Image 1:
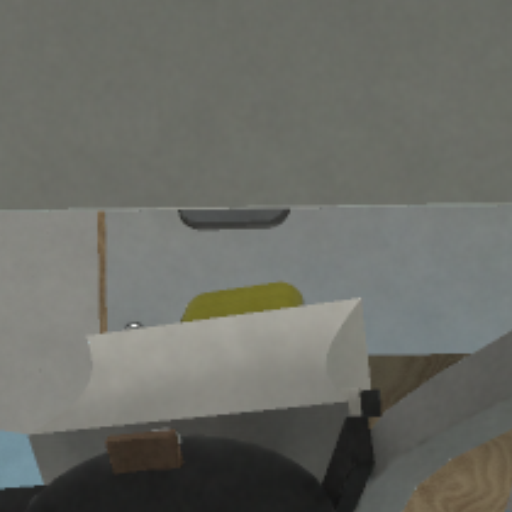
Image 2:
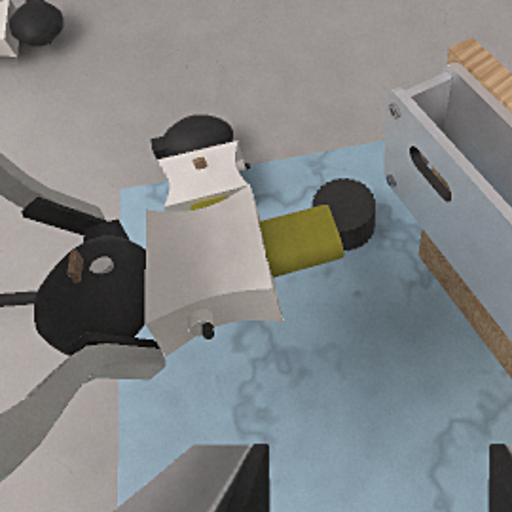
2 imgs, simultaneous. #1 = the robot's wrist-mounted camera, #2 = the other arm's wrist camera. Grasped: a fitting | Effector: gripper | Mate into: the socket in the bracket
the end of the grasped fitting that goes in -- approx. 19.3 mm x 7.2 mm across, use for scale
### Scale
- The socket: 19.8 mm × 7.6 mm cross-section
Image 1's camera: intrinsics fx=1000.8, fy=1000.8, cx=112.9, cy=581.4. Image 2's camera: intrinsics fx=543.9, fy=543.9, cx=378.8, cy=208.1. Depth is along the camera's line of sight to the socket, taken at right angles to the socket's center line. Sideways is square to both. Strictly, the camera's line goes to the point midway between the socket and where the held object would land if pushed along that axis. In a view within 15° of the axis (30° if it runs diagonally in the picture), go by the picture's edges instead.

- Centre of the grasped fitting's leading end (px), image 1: (244, 307)
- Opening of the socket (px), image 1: (234, 206)
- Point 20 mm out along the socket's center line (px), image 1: (247, 246)
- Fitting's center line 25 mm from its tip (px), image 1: (220, 378)
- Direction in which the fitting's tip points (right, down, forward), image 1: [0.24, -0.62, 0.75]
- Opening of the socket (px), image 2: (430, 173)
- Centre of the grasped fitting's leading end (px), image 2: (335, 230)
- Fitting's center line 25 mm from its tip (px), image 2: (246, 254)
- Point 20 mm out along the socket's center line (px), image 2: (370, 204)
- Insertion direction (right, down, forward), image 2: [0.84, -0.44, 0.30]
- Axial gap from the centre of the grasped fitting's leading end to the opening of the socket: 30.7 mm
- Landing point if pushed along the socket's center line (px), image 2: (425, 182)
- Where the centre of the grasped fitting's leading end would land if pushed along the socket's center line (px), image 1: (225, 238)
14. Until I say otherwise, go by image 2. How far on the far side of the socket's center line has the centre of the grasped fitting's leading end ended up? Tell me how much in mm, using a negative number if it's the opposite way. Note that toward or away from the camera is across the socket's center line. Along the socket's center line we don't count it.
5.8
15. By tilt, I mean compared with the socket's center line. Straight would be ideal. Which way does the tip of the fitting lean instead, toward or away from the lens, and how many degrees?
Toward the lens, 7°
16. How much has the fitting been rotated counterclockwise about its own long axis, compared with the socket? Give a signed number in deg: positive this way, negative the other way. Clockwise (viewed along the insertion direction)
14
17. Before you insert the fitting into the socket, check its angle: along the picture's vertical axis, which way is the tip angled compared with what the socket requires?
Down
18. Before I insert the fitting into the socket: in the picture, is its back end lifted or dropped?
Lifted
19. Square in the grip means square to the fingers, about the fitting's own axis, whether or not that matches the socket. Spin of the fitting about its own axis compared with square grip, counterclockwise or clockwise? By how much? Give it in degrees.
14° counterclockwise
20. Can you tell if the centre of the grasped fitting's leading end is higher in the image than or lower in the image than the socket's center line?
Lower
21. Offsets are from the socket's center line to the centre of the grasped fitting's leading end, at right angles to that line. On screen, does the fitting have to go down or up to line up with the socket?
Up
